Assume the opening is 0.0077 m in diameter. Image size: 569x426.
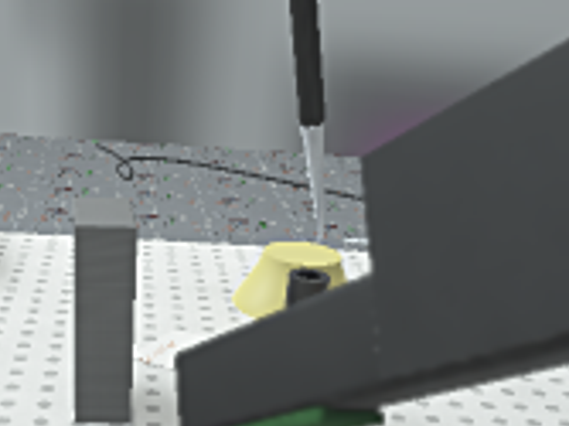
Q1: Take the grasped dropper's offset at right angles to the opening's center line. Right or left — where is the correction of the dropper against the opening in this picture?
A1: Left
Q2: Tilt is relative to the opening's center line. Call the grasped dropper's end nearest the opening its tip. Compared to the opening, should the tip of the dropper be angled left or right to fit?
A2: Left.
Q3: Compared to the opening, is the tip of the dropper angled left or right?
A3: Right.
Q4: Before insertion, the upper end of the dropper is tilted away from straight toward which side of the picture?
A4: Left
